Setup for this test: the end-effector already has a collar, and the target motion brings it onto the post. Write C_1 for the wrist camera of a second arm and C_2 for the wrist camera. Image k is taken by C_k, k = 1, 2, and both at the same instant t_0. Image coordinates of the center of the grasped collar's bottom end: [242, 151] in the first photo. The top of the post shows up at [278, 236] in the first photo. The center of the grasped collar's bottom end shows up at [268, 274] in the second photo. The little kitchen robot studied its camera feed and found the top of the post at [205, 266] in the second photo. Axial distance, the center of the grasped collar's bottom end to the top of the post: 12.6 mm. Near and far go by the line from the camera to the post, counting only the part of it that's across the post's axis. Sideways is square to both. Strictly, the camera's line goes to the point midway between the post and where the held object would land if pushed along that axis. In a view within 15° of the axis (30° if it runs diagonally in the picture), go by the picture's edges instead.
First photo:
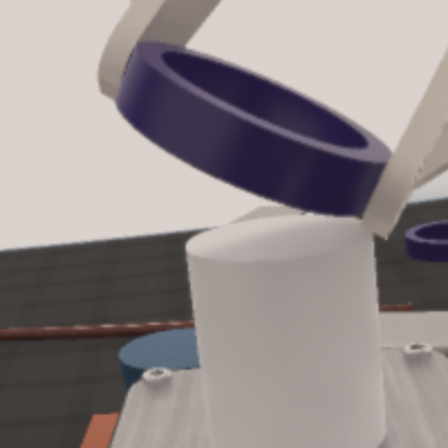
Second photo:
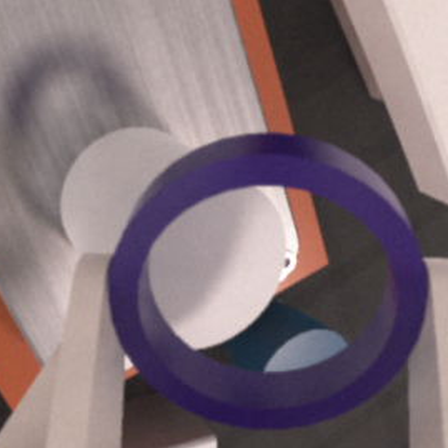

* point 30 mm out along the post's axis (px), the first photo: [256, 17]
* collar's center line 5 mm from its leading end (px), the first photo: [257, 117]
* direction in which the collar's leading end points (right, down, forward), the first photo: [-0.39, 0.90, 0.19]
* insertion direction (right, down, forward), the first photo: [0.10, 0.99, 0.09]
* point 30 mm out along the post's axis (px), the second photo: [325, 374]
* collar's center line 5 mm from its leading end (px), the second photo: [267, 295]
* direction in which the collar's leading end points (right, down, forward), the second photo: [0.00, -0.48, 0.88]
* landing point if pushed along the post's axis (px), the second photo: [223, 239]
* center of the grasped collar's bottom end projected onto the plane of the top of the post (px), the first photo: [252, 243]

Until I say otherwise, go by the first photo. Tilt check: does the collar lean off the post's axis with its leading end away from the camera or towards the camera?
away

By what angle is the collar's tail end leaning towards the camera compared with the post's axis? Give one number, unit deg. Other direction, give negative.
7

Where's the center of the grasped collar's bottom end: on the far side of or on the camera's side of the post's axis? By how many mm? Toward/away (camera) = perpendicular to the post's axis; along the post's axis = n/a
camera's side, 2.5 mm

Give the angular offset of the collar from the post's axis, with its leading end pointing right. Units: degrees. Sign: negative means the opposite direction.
-29

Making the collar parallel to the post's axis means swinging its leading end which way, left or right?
right
